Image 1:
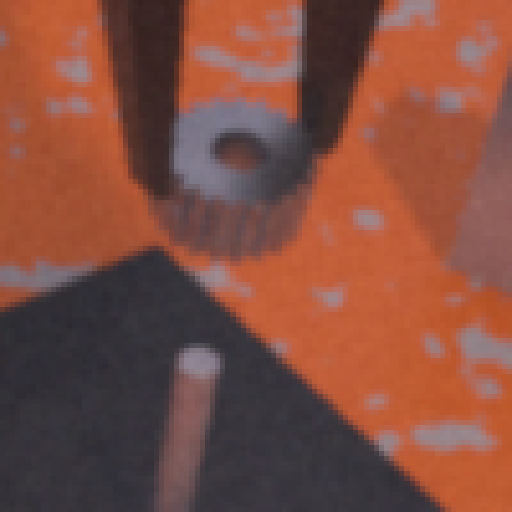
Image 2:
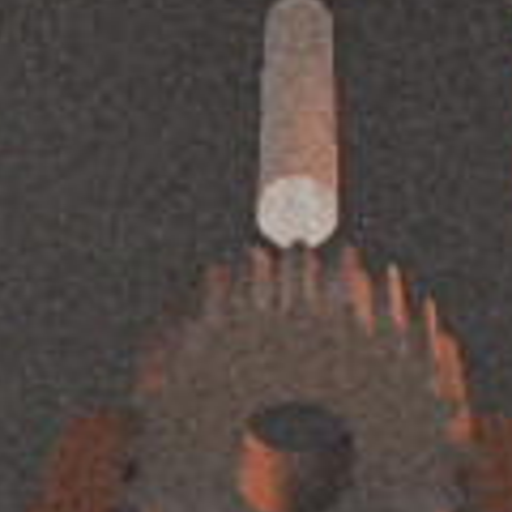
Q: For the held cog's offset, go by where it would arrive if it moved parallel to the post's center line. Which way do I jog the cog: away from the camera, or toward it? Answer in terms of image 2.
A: toward
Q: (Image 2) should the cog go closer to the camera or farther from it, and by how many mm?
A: closer to the camera, 1 mm
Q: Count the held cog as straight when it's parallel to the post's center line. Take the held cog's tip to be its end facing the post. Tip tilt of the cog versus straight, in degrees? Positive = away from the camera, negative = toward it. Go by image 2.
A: +5°
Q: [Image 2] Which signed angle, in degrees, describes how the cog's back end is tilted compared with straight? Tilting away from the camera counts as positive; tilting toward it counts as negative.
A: -5°
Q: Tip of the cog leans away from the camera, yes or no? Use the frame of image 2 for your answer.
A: Yes
